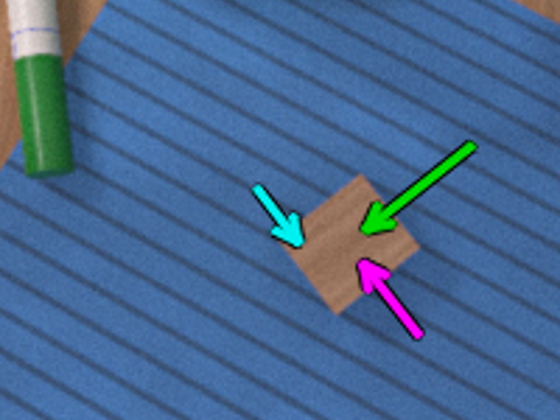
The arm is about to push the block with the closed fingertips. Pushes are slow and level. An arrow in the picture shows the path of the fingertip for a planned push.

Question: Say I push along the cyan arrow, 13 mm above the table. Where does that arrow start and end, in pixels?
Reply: From [257, 189] to [297, 241]

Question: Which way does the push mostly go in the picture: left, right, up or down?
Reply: down

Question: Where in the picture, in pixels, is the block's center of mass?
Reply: [348, 245]

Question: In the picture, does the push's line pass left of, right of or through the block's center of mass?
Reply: Left of it

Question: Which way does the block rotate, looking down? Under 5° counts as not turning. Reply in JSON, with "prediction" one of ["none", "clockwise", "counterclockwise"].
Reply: {"prediction": "counterclockwise"}
